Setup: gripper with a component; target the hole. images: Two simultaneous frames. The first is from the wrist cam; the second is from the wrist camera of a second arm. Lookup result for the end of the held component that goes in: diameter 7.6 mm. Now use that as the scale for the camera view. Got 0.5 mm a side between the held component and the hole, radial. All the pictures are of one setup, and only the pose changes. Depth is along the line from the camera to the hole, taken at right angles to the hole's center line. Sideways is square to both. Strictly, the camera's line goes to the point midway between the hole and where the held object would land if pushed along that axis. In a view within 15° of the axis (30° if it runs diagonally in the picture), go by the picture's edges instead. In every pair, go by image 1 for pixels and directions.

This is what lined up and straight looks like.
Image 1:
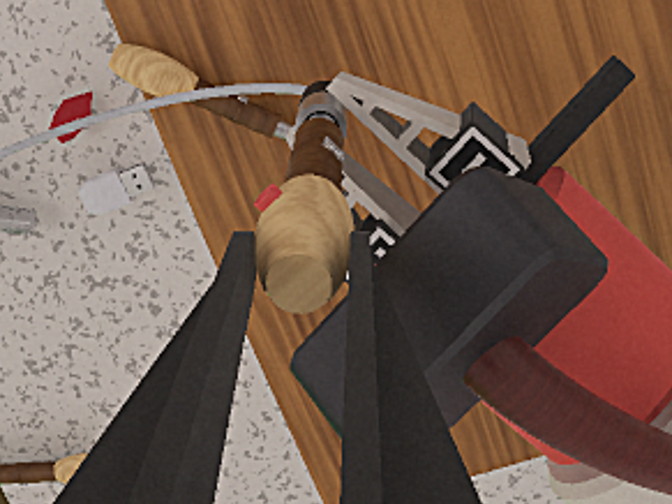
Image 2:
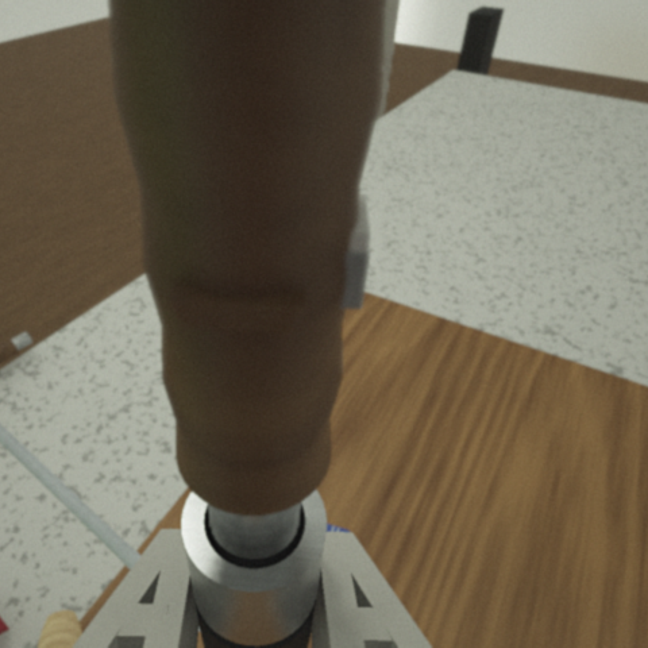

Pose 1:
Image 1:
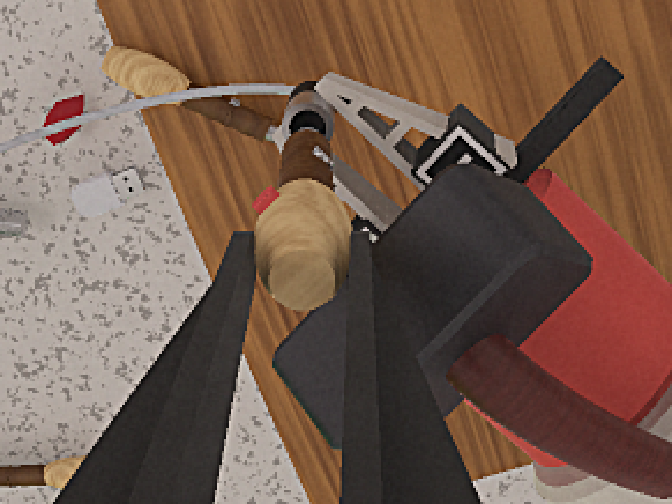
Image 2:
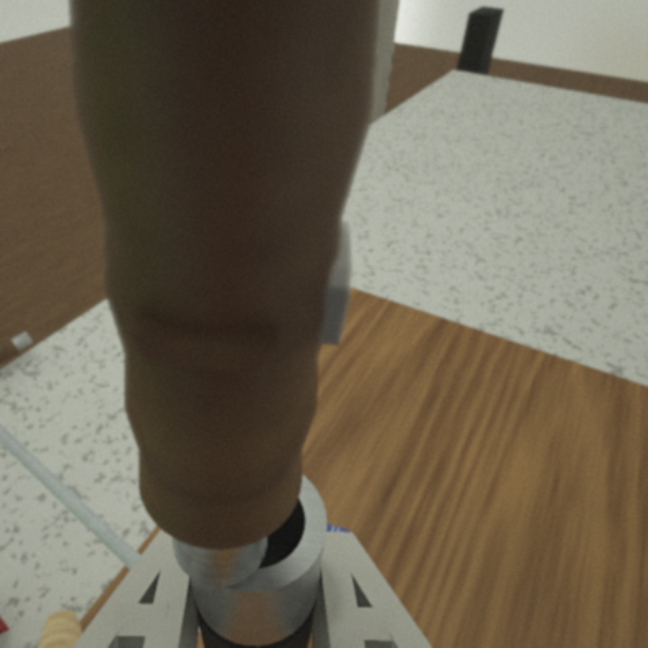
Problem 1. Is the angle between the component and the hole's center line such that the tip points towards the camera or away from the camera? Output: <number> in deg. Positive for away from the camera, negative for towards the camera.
2

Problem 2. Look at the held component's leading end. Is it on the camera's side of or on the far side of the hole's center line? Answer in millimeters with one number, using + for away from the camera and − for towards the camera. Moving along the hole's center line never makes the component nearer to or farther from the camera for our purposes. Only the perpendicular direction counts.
3.5
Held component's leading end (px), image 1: [307, 142]
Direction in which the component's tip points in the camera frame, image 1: [-0.04, -0.35, 0.93]

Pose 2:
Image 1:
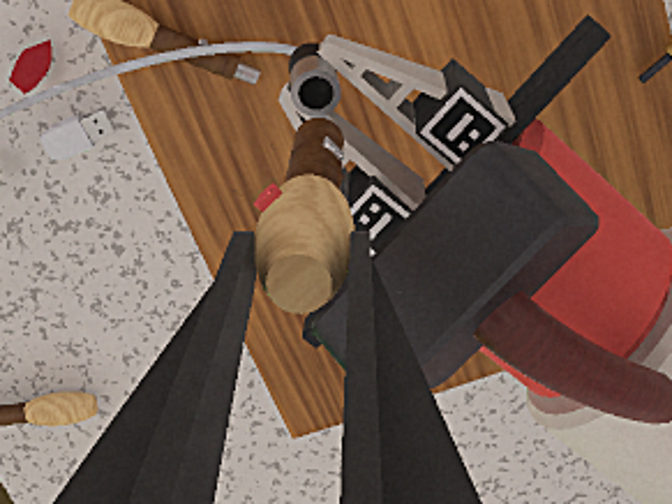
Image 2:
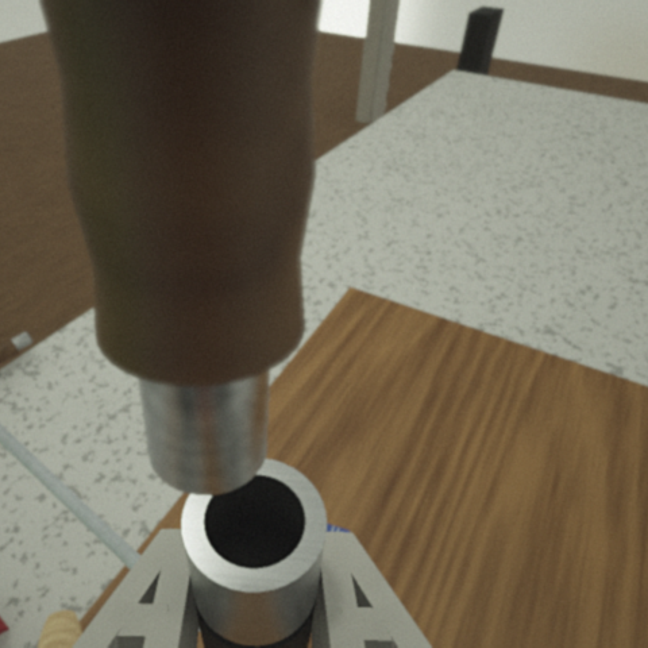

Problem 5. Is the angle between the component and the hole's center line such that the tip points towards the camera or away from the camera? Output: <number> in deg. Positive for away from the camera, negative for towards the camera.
6

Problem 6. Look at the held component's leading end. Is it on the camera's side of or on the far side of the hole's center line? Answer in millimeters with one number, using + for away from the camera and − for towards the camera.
4.1
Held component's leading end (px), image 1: [320, 129]
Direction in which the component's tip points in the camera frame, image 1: [0.00, -0.40, 0.92]

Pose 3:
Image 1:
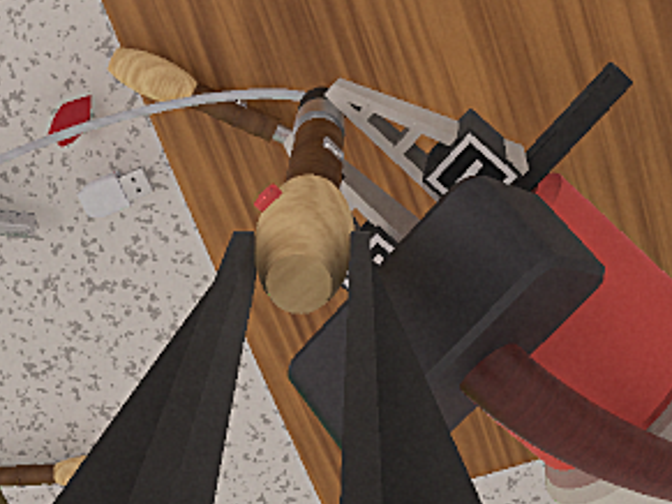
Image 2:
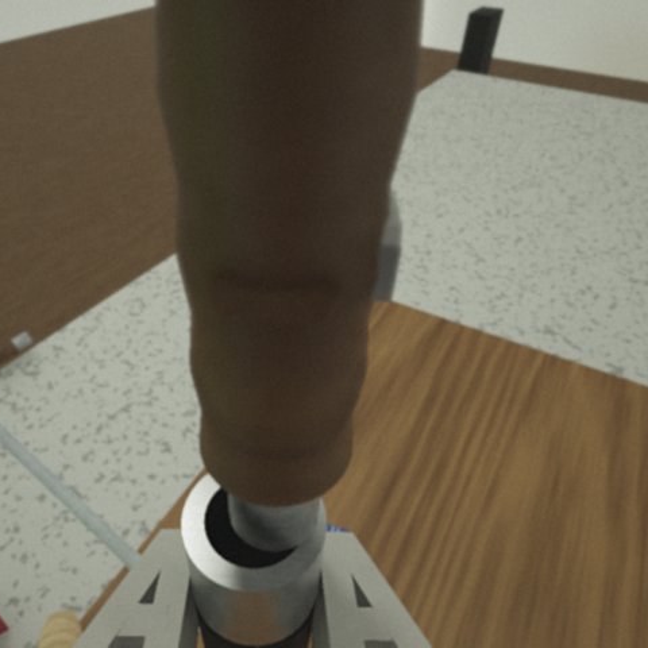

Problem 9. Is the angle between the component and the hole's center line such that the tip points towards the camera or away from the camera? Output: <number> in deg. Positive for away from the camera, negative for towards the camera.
0

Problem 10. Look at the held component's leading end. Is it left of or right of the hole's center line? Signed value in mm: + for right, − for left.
0.3

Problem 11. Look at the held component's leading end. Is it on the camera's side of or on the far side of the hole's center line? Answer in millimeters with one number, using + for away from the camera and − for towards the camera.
-1.7
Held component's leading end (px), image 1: [320, 129]
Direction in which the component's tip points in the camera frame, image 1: [0.00, -0.40, 0.92]

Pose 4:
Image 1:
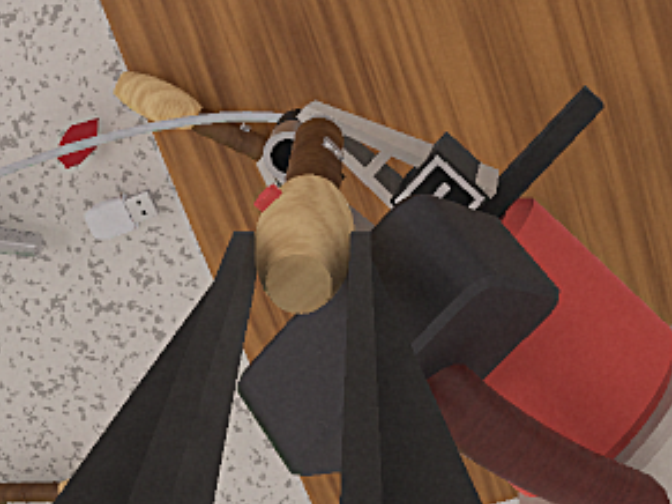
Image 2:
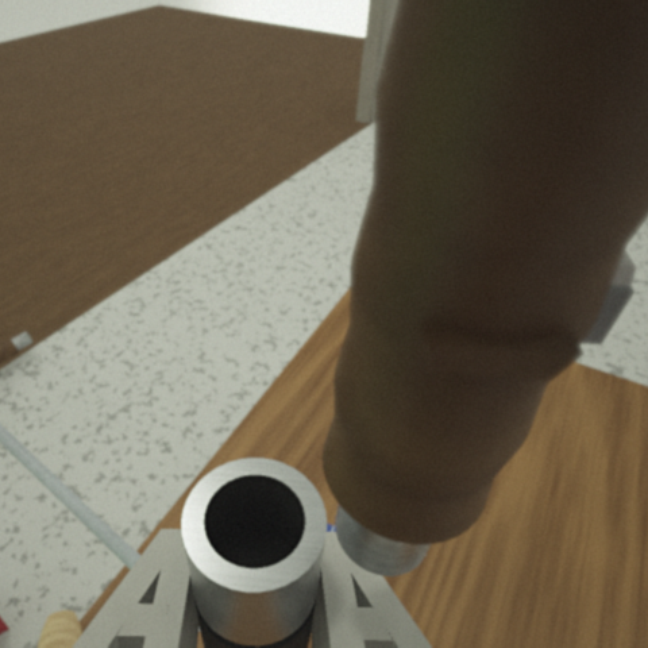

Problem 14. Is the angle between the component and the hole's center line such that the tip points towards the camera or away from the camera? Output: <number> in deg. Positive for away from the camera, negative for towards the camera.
-1

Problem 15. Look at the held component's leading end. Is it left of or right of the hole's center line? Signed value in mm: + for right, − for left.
4.8

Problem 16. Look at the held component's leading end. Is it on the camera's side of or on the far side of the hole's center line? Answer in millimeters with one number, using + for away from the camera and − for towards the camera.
-9.3
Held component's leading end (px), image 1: [320, 129]
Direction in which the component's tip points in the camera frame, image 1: [0.00, -0.40, 0.92]
